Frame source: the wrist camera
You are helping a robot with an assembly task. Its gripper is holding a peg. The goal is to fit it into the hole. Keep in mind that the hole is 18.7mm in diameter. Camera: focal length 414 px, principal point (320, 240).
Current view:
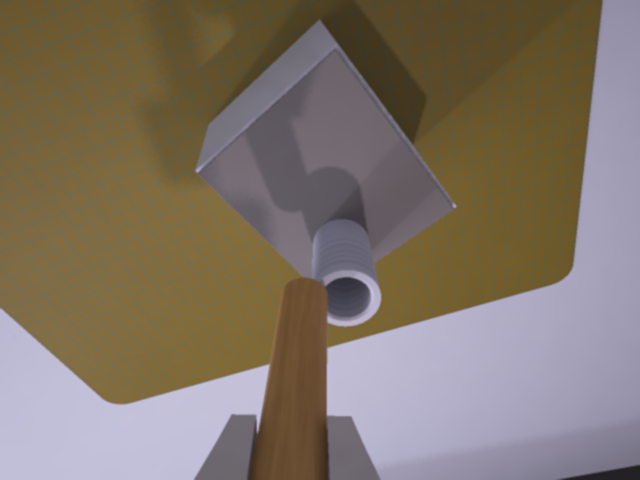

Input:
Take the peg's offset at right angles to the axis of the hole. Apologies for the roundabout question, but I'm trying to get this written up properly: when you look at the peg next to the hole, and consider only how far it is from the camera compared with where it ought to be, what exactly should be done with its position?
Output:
Move it farther from the camera

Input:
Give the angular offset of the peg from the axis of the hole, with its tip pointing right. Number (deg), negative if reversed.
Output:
1

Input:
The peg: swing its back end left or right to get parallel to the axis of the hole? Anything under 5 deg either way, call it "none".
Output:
none

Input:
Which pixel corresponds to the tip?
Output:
(304, 296)

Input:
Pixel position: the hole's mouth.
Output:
(346, 299)

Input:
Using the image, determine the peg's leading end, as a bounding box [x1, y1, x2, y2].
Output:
[281, 277, 327, 314]

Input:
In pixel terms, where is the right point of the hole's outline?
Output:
(371, 298)

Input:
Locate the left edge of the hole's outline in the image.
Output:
(321, 299)

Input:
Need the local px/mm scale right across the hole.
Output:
2.7

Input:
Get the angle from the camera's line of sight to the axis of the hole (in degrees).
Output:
37 deg

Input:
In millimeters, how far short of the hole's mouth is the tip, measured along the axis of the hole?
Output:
0.3 mm

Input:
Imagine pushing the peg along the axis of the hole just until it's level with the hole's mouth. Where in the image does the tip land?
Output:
(304, 296)

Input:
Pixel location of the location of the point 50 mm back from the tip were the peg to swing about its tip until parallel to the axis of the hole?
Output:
(298, 412)

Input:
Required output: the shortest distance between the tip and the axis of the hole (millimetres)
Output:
15.4 mm
